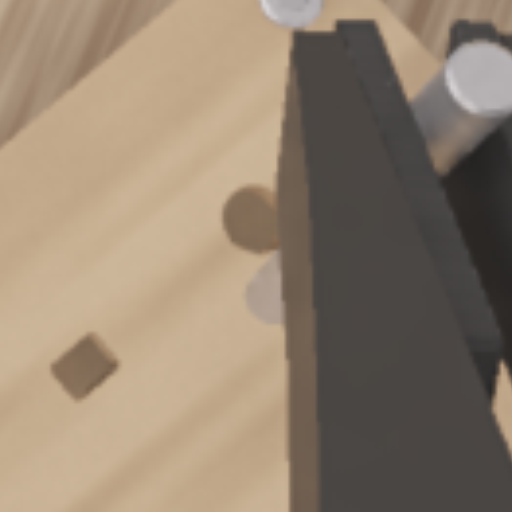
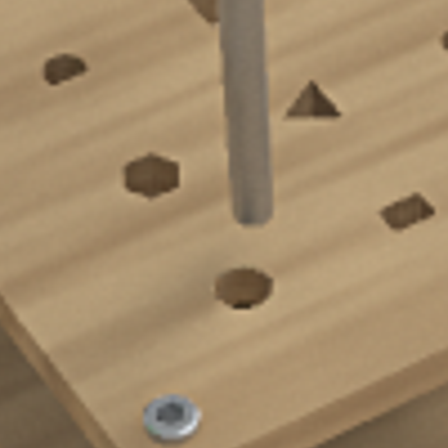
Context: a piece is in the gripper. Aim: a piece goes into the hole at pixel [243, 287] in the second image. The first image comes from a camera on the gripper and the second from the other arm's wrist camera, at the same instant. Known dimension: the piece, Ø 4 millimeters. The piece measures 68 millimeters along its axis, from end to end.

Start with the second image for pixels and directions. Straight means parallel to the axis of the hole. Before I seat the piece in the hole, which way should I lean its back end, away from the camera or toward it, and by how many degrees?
Away from the camera, by 7.7 degrees.
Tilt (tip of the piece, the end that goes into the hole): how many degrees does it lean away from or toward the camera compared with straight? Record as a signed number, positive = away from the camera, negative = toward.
7.7°
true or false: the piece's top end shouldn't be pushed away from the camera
false
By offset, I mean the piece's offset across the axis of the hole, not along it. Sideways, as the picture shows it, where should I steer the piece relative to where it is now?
Further left
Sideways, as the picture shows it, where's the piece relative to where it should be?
Too far right
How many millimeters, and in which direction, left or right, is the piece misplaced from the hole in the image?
1.3 mm, right
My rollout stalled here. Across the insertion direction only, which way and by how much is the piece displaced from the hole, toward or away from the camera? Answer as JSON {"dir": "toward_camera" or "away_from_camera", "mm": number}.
{"dir": "away_from_camera", "mm": 6.1}
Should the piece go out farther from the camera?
No
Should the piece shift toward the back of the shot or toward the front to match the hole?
Toward the front
